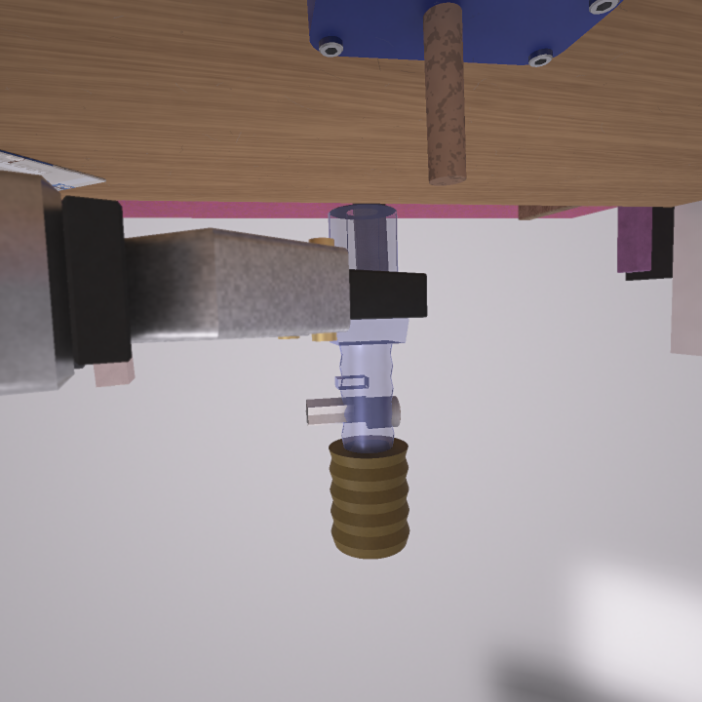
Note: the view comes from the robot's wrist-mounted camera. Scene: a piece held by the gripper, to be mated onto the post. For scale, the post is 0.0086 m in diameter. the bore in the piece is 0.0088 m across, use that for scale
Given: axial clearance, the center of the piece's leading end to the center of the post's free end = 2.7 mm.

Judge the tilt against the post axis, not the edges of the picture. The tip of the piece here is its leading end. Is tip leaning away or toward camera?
away
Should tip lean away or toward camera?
toward
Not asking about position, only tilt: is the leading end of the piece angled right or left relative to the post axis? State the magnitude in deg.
right, 1.5°
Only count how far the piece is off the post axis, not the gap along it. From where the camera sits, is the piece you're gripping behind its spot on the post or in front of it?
Behind
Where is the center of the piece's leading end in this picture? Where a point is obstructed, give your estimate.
(362, 212)
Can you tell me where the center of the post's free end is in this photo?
(447, 180)
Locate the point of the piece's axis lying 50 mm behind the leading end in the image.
(366, 392)
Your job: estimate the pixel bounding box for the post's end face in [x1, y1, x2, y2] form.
[428, 175, 466, 185]
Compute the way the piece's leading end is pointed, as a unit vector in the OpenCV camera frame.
[-0.03, -1.00, -0.08]
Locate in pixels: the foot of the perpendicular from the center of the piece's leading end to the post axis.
(447, 192)
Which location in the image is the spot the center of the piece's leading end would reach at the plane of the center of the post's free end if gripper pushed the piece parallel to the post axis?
(361, 202)
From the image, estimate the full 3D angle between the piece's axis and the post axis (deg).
2.9°
